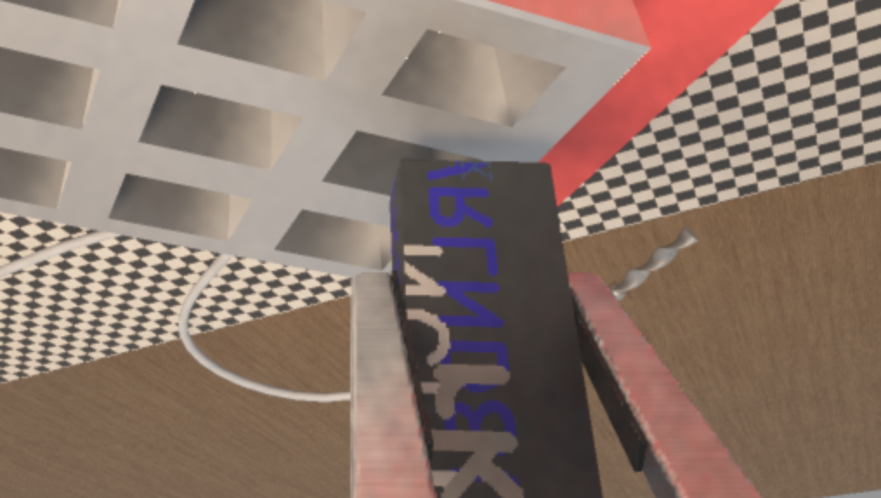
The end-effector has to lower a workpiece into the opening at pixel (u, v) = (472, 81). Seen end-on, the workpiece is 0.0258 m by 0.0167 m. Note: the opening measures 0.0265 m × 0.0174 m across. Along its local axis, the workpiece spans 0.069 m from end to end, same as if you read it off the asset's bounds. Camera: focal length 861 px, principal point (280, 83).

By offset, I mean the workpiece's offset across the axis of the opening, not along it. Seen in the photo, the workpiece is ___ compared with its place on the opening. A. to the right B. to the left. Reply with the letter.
B

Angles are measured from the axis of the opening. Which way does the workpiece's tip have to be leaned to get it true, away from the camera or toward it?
Away

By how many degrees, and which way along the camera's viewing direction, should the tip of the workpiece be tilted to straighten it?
8° away from the camera

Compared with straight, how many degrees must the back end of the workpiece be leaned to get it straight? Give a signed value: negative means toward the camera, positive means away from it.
-8°

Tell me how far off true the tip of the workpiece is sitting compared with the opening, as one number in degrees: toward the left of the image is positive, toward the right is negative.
-4°

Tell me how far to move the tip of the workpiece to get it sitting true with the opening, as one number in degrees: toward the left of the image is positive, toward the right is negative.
4°

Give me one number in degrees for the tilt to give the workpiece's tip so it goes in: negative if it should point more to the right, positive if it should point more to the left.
+4°

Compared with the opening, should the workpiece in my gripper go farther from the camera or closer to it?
It should go closer to the camera.

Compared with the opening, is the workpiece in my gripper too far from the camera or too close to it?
It's too far from the camera.

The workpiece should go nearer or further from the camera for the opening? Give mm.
Nearer, 15.5 mm.

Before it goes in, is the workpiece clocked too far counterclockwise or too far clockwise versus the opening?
counterclockwise

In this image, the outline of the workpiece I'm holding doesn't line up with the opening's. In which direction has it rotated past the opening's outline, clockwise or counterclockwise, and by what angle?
Counterclockwise, 20°.
